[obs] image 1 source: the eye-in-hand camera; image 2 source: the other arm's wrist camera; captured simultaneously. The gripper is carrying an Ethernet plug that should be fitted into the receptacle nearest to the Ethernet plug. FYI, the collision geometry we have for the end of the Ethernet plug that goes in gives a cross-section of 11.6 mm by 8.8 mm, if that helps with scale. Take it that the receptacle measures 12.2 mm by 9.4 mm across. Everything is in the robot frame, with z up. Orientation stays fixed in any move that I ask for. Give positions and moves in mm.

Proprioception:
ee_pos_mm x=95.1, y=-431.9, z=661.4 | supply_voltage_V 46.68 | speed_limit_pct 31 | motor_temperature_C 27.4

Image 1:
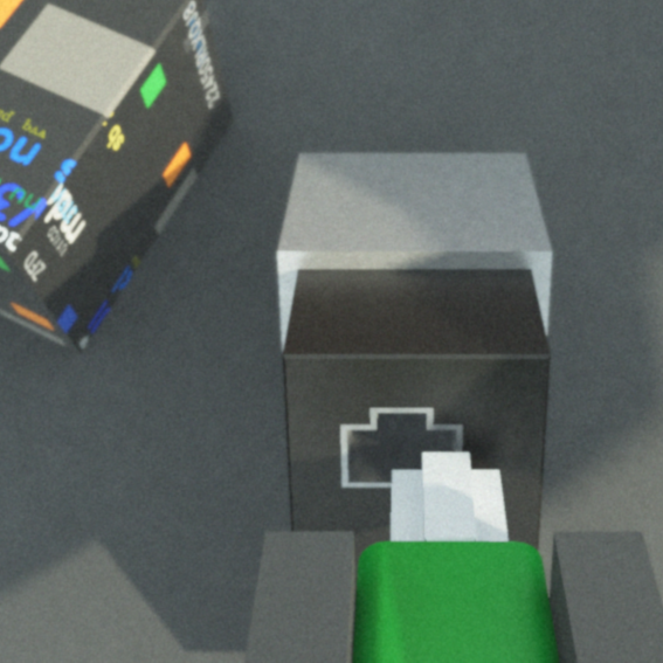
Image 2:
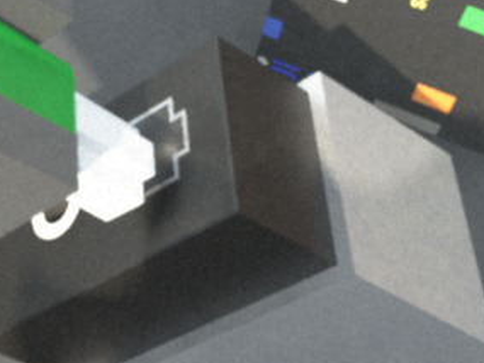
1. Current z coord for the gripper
661.4 mm

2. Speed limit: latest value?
31%

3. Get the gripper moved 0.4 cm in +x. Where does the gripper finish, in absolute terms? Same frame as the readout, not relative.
x=99.1, y=-431.9, z=661.4
